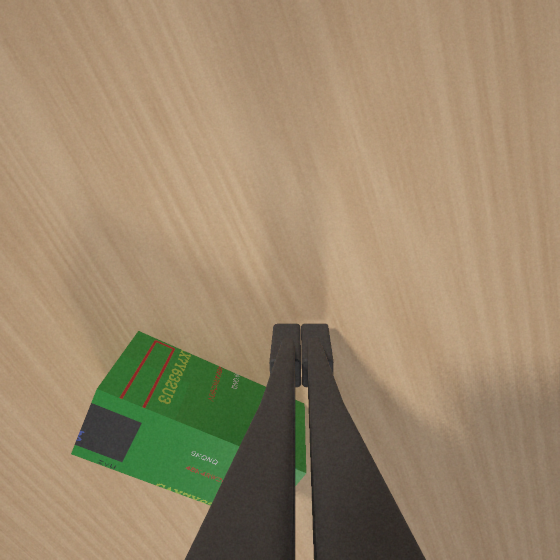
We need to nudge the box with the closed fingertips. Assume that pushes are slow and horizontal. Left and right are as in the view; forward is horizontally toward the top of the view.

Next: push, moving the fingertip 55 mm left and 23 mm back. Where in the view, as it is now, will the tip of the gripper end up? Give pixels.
(154, 383)

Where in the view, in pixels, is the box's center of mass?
(199, 426)

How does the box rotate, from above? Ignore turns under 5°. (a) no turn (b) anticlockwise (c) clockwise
b
